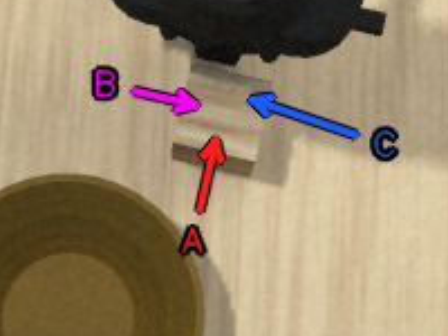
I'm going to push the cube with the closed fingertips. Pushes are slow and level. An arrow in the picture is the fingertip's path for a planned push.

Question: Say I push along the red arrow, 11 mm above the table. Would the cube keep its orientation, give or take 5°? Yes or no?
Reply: Yes
